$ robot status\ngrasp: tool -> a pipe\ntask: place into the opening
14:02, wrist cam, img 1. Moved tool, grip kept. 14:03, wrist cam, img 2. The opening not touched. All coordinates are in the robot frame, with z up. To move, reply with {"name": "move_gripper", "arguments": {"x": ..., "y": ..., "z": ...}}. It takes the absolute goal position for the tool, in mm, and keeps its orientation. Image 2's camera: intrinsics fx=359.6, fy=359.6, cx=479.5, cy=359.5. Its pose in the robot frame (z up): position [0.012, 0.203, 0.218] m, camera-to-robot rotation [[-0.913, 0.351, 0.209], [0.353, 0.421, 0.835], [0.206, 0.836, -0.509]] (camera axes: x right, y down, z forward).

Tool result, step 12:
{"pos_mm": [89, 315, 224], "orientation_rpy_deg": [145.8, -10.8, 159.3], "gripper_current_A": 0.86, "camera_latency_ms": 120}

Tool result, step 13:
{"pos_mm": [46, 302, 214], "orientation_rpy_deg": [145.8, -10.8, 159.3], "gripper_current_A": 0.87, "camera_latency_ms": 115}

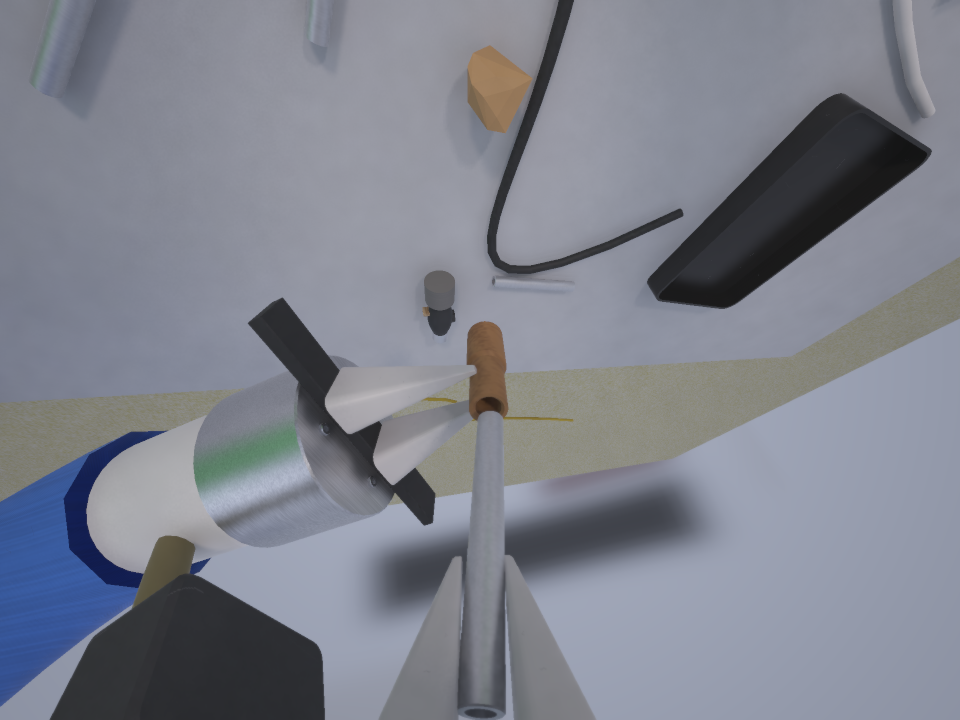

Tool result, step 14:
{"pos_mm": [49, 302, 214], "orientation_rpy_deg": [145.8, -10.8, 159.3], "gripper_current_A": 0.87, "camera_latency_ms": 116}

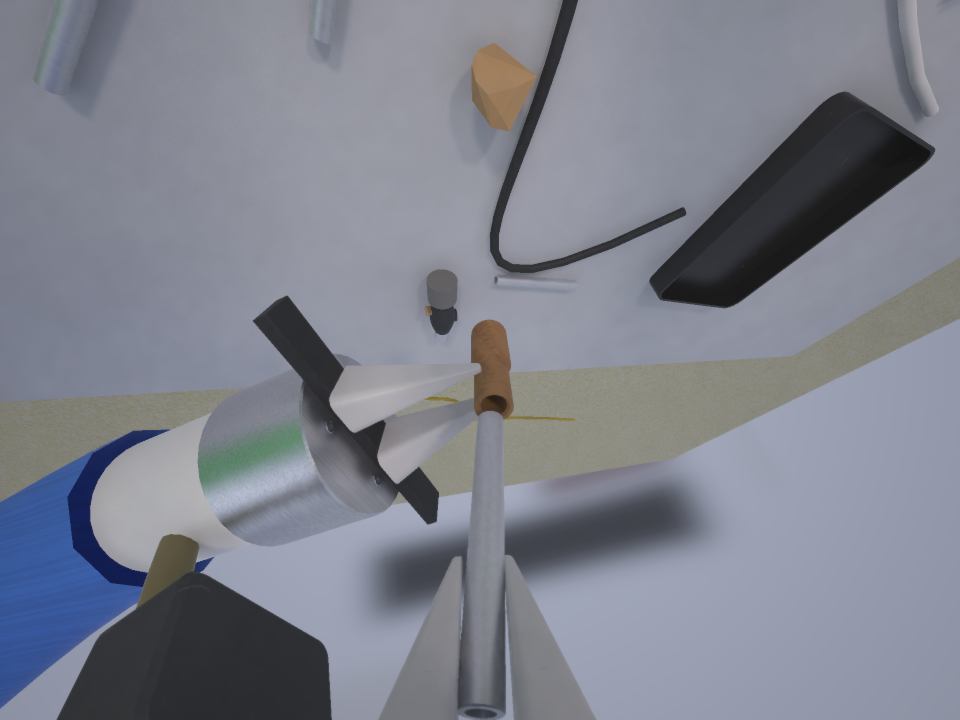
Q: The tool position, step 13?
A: [46, 302, 214]

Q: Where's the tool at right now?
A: [49, 302, 214]
